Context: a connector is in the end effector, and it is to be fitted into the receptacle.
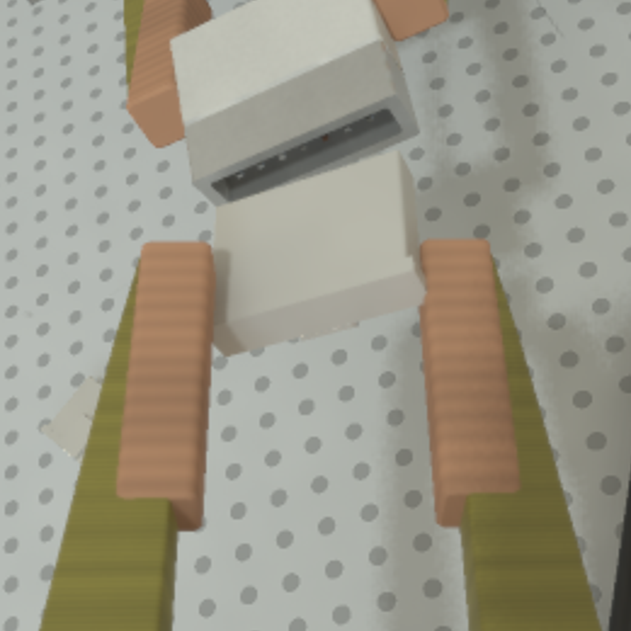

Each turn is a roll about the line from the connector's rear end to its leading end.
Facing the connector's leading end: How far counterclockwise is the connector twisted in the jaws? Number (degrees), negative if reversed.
-23.5
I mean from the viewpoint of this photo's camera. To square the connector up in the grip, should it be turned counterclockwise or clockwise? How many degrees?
clockwise, 23.5 deg
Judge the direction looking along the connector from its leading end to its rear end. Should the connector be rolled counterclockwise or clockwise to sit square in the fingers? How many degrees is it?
counterclockwise, 23.5 deg
